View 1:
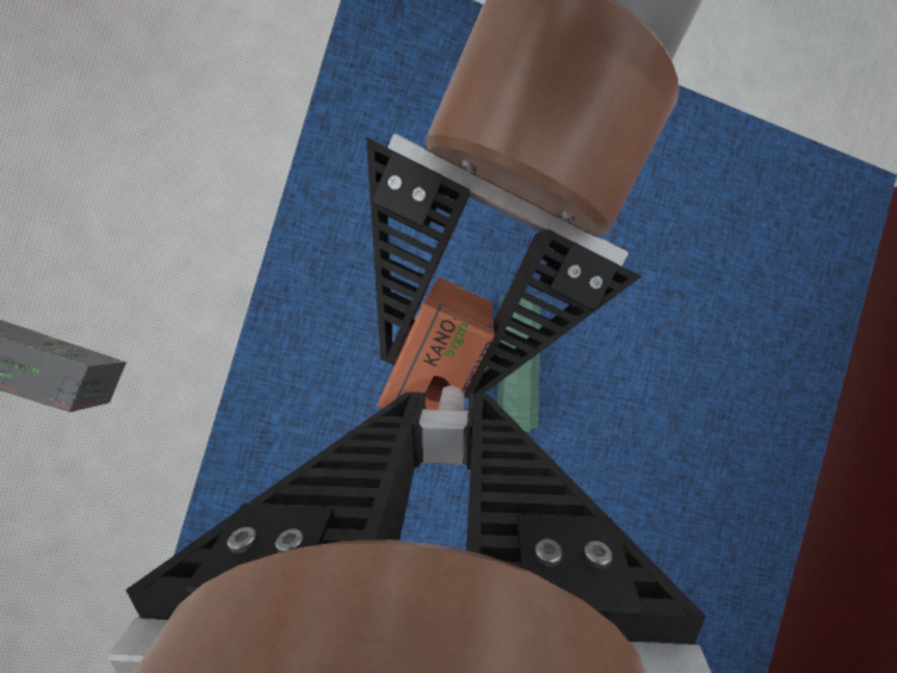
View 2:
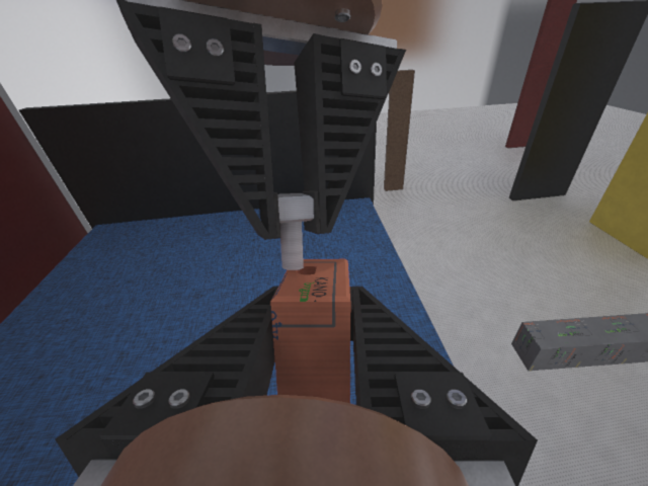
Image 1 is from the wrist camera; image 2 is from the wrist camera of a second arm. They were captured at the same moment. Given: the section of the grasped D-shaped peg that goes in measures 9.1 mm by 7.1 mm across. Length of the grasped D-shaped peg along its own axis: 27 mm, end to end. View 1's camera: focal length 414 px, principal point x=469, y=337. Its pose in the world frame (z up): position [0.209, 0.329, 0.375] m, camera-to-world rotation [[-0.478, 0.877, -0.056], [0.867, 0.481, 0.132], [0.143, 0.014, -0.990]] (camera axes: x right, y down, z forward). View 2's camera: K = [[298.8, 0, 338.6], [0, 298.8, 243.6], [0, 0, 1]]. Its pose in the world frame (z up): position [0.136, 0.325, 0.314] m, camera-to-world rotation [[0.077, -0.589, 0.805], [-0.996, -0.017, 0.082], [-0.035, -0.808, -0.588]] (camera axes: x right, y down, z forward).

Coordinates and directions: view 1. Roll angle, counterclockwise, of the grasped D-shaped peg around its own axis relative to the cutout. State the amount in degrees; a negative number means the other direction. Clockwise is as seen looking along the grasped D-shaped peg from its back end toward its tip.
25
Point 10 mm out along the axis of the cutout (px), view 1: x=432, y=403
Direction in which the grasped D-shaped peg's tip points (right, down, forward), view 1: [0.04, -0.33, 0.94]
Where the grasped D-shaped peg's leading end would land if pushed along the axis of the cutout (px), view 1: x=451, y=396
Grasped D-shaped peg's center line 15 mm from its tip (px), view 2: x=292, y=228
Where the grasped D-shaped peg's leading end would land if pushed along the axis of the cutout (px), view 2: x=294, y=270
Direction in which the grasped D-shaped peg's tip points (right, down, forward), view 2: [0.01, 0.96, 0.26]
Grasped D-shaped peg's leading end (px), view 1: x=451, y=398
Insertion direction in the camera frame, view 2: [0.01, 0.96, 0.26]
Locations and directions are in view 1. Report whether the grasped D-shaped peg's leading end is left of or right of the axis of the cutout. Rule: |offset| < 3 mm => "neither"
Right
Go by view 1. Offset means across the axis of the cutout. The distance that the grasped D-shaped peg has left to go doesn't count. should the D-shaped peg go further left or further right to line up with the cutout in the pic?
further left
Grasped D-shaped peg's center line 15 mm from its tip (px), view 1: x=446, y=422
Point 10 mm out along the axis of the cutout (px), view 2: x=307, y=245
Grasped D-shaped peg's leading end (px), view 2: x=294, y=266
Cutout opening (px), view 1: x=436, y=389
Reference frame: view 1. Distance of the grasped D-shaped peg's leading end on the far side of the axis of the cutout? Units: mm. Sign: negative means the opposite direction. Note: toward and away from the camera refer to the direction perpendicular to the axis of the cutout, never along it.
1.5
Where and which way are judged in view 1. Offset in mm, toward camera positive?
-1.5 mm
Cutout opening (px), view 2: x=308, y=270
